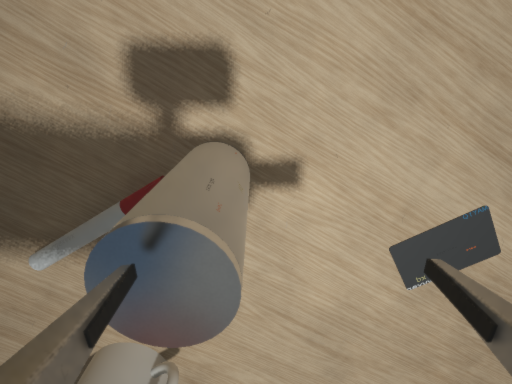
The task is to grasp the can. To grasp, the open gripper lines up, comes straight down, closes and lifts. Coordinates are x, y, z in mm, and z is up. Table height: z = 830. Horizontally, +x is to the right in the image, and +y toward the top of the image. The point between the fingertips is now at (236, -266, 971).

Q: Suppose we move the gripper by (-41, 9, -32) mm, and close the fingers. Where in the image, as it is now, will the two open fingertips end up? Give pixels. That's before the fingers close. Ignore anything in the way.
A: (62, 200) and (279, 196)

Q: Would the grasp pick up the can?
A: No.

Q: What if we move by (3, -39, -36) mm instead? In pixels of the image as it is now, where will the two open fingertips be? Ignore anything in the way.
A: (186, 290) and (368, 287)

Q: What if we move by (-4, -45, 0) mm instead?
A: (143, 374) and (385, 370)

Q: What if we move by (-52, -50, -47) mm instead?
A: (89, 294) and (253, 291)

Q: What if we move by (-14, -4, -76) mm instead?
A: (167, 192) and (320, 189)

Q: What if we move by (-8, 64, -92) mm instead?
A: (172, 60) and (335, 56)

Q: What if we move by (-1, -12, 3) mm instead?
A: (136, 309) and (418, 305)

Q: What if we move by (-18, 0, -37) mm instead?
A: (129, 216) and (332, 212)
